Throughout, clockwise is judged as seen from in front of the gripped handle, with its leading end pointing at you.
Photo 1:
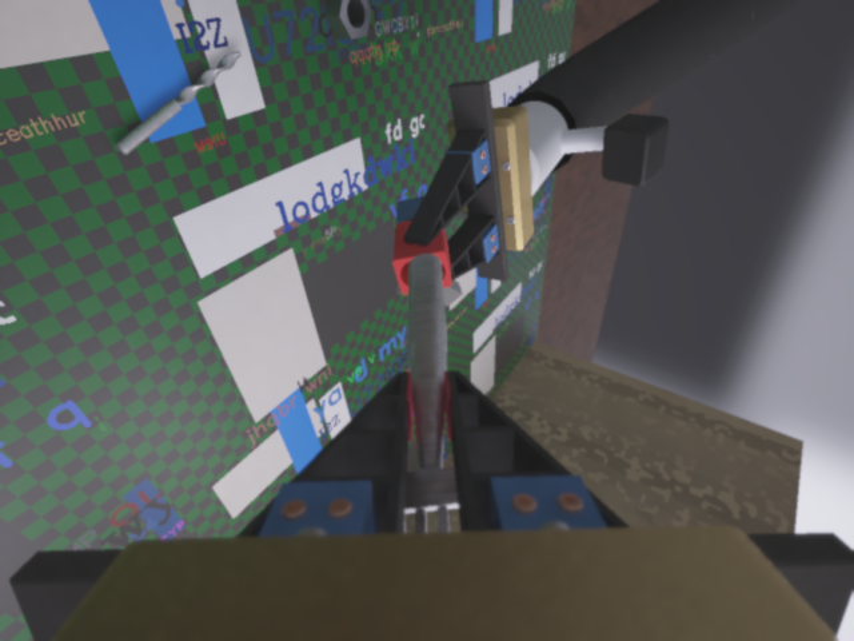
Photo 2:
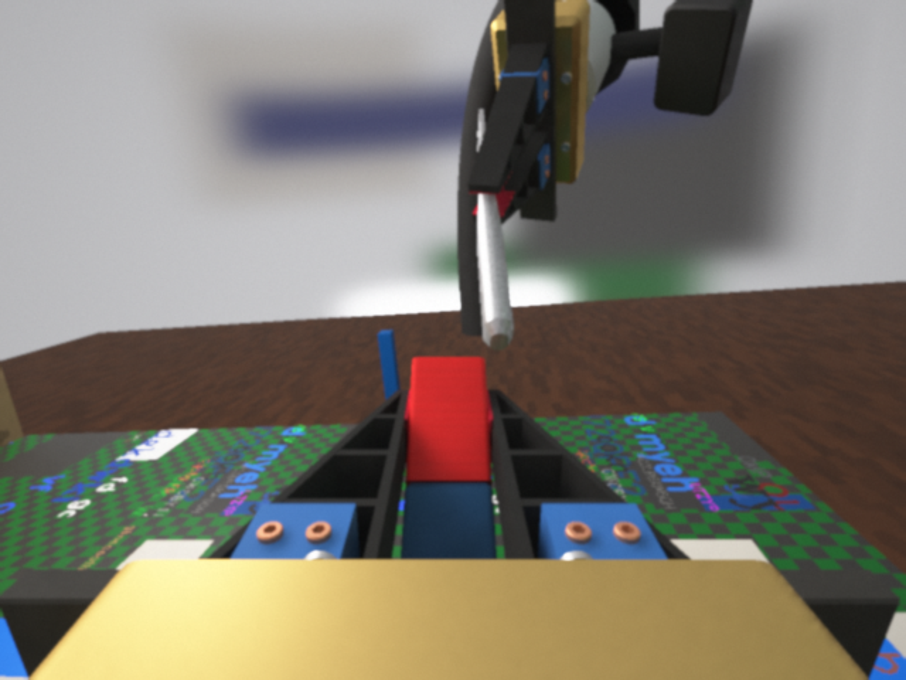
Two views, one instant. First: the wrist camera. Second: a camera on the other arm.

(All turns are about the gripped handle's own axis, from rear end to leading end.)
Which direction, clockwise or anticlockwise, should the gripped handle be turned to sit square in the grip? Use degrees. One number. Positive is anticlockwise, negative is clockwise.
10
